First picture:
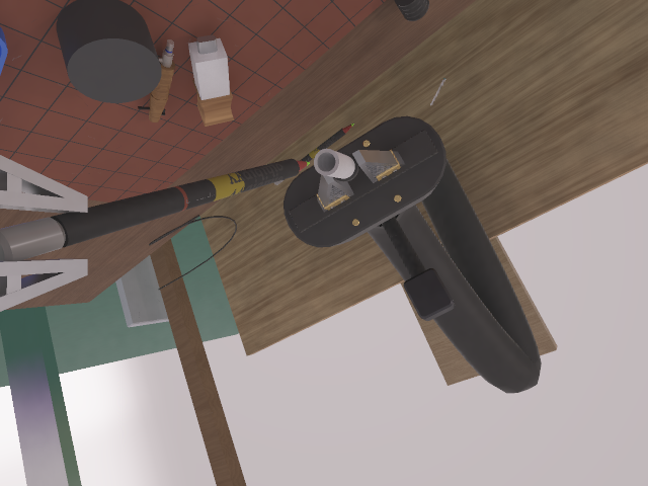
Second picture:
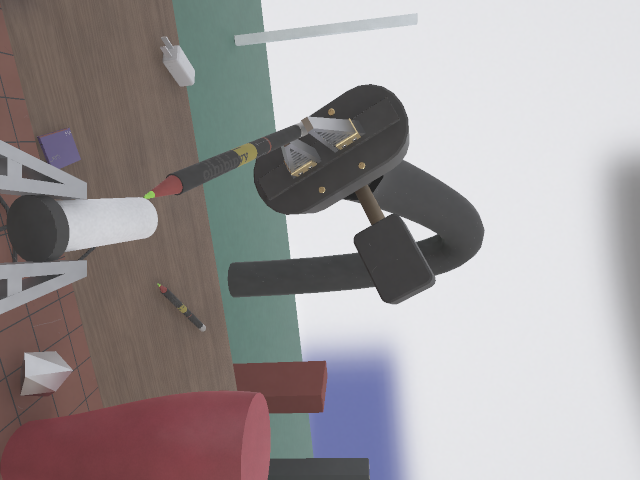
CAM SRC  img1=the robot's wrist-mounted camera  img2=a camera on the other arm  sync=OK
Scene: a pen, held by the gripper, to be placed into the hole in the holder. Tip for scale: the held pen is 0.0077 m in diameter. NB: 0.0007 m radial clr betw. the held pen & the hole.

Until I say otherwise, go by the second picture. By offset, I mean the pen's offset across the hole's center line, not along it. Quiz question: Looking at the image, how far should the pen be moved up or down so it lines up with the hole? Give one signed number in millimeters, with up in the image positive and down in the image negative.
-6.1 mm
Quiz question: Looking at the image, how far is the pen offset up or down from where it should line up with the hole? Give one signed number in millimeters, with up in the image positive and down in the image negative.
+6.1 mm
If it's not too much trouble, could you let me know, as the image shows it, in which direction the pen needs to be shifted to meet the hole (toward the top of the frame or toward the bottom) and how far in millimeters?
Toward the bottom of the frame, 6.1 mm
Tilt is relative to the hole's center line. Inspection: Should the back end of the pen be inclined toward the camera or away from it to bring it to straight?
The back end should be inclined 5.5° away from the camera.
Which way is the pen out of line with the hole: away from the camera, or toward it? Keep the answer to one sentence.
It is out of line away from the camera.
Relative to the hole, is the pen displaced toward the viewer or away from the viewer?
Away from the viewer
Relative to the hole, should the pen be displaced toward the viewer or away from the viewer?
Toward the viewer
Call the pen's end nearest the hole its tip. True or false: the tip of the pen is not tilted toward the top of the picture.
True
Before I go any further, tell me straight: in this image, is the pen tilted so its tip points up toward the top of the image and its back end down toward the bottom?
No
